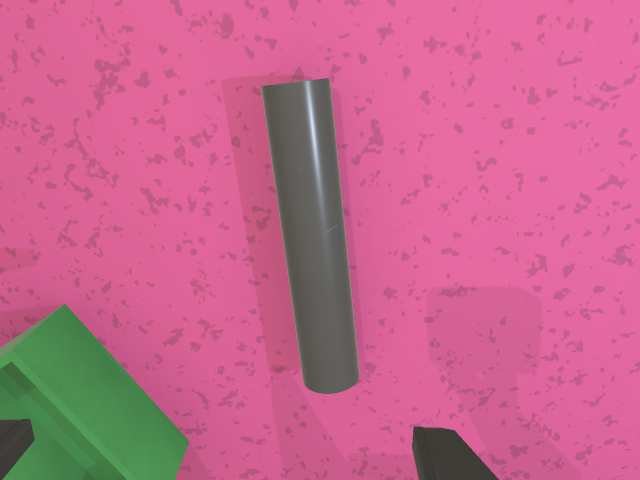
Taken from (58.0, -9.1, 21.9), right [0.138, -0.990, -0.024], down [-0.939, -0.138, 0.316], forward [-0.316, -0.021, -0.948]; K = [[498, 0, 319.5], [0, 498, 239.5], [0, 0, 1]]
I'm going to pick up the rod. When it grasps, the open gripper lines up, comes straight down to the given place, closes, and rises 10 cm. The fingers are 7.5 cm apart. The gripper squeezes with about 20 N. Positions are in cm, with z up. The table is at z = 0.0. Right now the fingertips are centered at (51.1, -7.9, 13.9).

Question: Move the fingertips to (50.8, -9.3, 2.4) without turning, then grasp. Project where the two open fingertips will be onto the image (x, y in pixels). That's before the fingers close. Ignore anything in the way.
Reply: (222, 252) and (401, 254)

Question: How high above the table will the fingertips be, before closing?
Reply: 2.4 cm

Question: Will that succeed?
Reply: No
